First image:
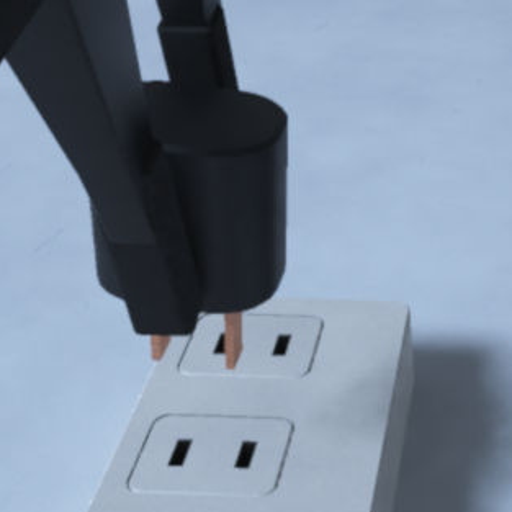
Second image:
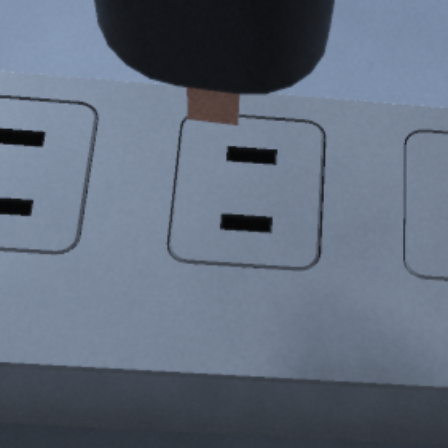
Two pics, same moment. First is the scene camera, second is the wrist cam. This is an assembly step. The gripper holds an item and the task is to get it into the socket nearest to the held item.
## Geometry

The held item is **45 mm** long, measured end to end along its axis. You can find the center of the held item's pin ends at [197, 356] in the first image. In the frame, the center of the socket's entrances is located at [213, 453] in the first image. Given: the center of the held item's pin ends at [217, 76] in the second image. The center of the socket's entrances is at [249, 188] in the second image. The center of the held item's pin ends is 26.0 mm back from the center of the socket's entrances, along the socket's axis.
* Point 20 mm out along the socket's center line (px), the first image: [195, 371]
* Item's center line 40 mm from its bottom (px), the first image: [189, 141]
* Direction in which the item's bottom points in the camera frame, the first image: [-0.13, 0.81, 0.58]
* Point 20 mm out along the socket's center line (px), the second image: [245, 97]
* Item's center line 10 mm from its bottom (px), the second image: [217, 24]
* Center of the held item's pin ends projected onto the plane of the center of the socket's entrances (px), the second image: [226, 199]
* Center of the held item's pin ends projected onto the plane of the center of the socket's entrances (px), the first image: [220, 465]

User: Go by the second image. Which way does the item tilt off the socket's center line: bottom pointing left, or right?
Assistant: Left

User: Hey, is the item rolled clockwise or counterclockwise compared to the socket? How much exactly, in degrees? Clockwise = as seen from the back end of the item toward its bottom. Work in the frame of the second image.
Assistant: 0 deg

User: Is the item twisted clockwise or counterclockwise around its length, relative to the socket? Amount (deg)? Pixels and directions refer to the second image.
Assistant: 0 deg

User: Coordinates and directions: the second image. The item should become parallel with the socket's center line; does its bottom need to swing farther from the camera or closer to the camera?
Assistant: Closer

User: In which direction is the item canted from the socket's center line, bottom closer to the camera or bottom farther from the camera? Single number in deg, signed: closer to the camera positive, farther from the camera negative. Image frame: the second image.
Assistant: -7

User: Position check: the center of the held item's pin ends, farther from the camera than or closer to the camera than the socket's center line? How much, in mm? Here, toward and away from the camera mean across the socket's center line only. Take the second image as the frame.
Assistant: Closer, 2 mm

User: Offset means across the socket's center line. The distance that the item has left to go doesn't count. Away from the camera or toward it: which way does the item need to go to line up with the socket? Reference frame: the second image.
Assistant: away

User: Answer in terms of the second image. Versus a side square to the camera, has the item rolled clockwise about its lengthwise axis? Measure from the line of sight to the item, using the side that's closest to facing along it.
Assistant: Yes
